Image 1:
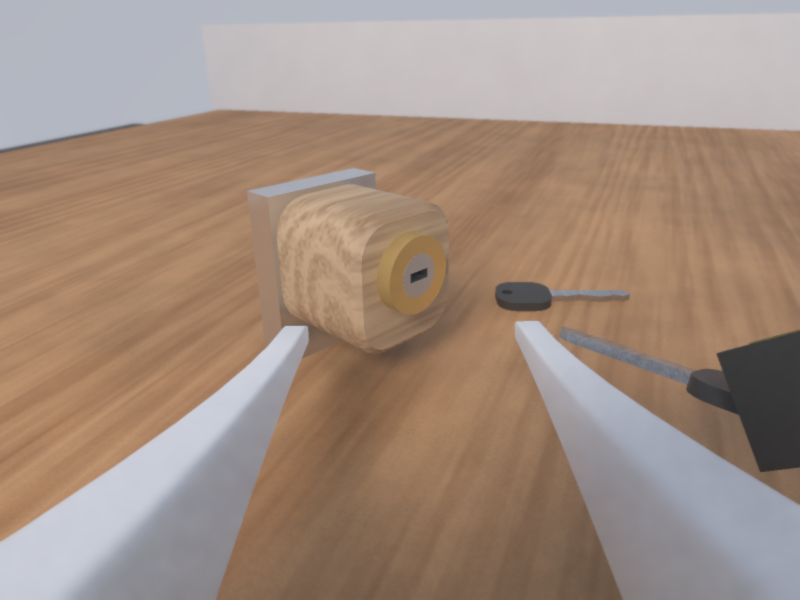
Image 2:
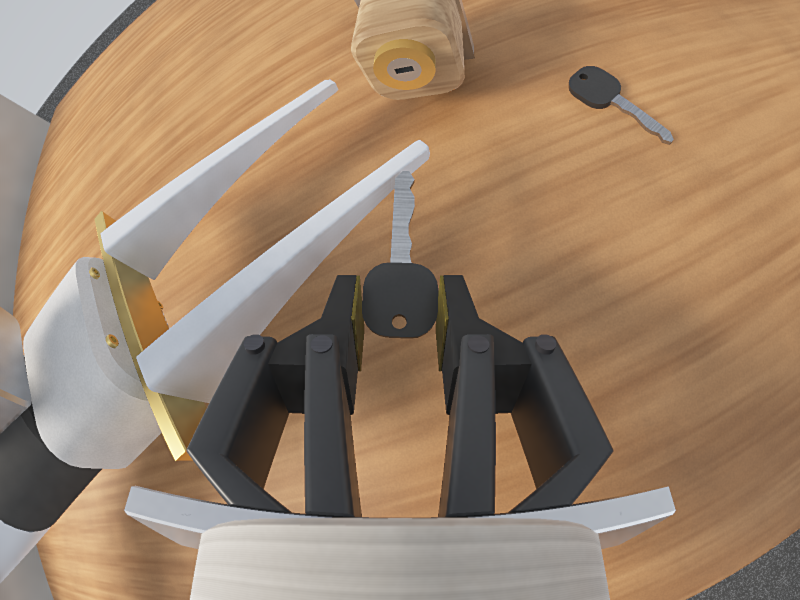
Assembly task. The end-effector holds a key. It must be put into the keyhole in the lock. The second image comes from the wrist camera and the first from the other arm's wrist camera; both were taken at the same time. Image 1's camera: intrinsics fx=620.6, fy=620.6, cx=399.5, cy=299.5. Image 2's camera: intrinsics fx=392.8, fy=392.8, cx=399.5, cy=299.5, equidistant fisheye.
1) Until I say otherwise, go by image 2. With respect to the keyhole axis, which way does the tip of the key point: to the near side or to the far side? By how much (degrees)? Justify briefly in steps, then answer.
If it were straight, the key would be seen about 59° from end-on
It's seen about 59° from end-on
Its back end leans 59 - 59 = 0°
=> 0°

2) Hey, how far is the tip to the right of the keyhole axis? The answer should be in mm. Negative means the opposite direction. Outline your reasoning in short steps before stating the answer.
Tip at (405, 172), keyhole at (404, 69)
Gap along the axis ≈ 43.6 mm
Pushed straight in, it lands at (411, 73)
Its miss has a component of 7.5 px right
Scale that way ≈ 2.78 px/mm
Offset = 7.5 / 2.78 = 2.7 mm
=> 2.7

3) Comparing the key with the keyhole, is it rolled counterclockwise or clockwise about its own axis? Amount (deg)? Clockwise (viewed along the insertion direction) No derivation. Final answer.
clockwise, 18°

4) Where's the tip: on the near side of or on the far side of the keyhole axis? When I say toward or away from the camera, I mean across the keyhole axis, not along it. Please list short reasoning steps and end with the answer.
Image 2: tip at (405, 172), keyhole at (404, 69)
Image 1: tip at (562, 331), keyhole at (418, 275)
Let g be the gap along the axis, d the offset away from image 2's camera, and s the offset to the right in image 2
s ≈ 2.7 mm
In image 2 it looks 31.8 mm out along the axis: 0.7 g + 0.72 d - 0.01 s = 31.8
In image 1 it looks 1.4 mm across the axis (down is positive): 0.99 d - 0.15 s = 1.4
Solving: g = 43.6 mm, d = 1.8 mm
=> far side
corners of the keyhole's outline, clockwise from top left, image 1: (410, 274), (427, 267), (427, 276), (410, 283)
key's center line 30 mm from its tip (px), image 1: (695, 378)
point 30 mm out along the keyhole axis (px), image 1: (509, 306)
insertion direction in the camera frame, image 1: [-0.71, -0.28, 0.65]
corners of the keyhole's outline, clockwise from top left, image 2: (394, 69), (412, 65), (414, 70), (396, 74)
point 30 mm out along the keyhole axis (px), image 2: (399, 133)
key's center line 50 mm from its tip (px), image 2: (398, 335)
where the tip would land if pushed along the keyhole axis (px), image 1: (423, 282)
